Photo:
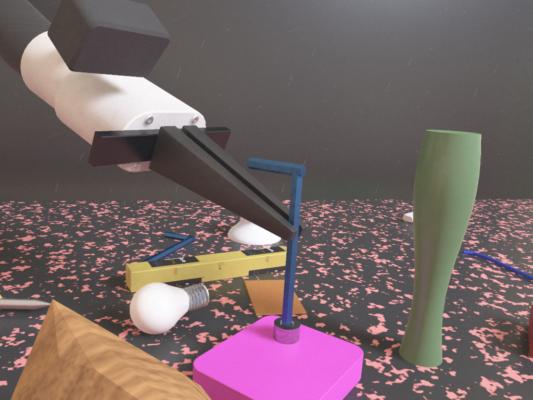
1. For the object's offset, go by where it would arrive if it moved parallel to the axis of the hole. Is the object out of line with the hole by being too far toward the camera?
Yes
